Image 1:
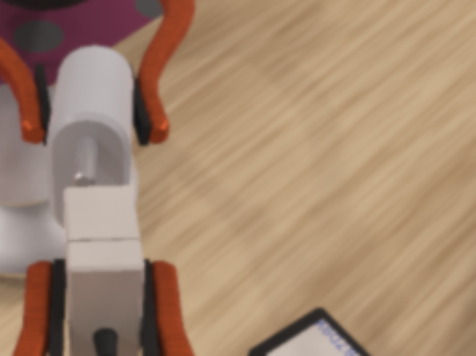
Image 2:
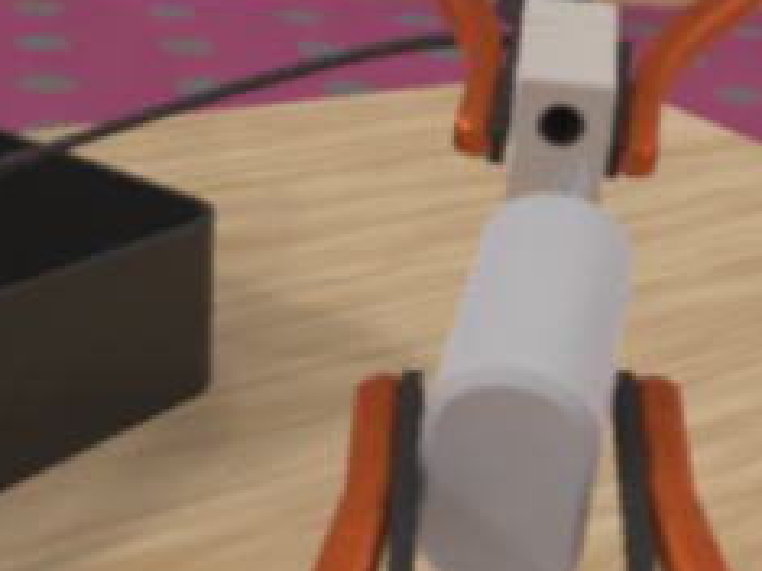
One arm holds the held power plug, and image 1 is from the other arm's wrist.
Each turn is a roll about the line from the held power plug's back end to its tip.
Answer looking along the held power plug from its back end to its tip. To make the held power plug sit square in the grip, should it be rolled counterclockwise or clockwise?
counterclockwise

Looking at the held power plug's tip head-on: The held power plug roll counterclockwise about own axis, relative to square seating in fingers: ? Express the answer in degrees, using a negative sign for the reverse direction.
5

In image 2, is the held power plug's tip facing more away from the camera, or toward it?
away
